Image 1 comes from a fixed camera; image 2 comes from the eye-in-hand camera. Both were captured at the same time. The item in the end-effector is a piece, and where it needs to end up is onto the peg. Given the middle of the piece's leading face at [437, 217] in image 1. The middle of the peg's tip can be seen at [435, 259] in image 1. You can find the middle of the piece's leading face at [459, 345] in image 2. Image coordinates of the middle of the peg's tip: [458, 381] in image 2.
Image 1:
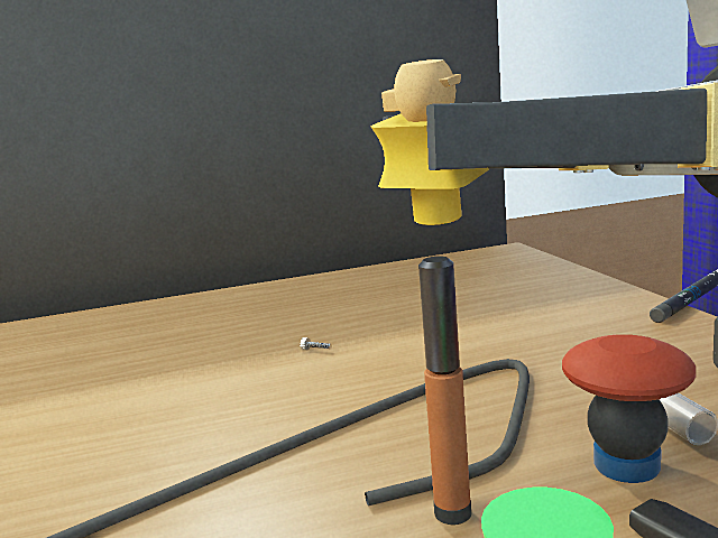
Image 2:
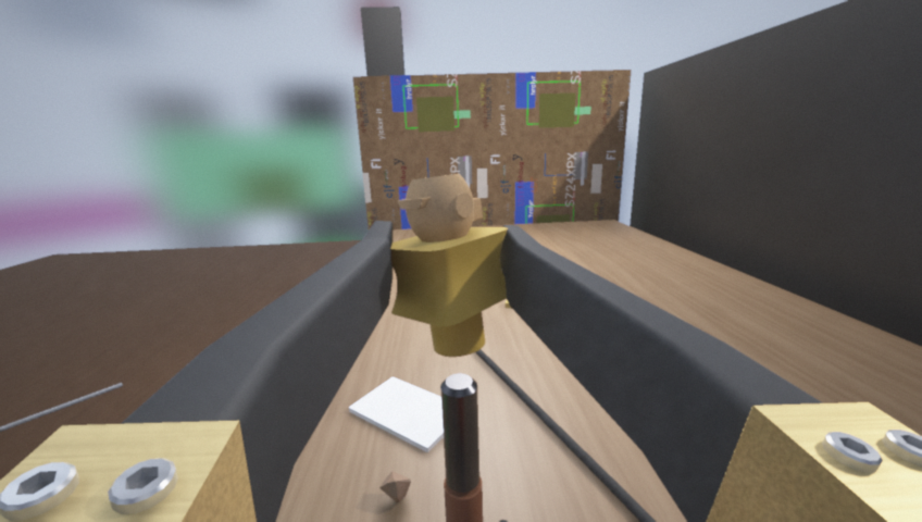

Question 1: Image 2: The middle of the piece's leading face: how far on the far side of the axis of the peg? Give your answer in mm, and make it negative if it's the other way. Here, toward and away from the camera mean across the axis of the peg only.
-2.4
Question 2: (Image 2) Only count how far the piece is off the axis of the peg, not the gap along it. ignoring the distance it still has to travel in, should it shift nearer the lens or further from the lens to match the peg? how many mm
further from the lens, 2.4 mm
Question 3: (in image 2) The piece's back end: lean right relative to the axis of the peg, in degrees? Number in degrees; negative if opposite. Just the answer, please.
-6
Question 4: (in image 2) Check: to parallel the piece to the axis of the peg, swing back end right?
Yes
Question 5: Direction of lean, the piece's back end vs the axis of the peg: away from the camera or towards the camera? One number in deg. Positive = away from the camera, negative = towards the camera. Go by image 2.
4
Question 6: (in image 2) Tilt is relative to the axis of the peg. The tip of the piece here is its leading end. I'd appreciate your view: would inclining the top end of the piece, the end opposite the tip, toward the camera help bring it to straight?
Yes
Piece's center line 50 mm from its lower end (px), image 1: [424, 89]
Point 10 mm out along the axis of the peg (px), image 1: [434, 234]
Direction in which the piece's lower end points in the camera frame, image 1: [0.13, 0.93, 0.35]
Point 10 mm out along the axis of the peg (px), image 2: [457, 357]
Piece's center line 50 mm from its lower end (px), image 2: [439, 206]
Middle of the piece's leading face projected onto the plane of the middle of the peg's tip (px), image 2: [461, 384]
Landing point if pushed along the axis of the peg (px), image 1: [440, 258]
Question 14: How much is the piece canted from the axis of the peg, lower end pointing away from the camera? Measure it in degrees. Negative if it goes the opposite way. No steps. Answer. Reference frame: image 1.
6
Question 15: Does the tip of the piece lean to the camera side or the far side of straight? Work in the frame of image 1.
It leans to the far side, by 6°.
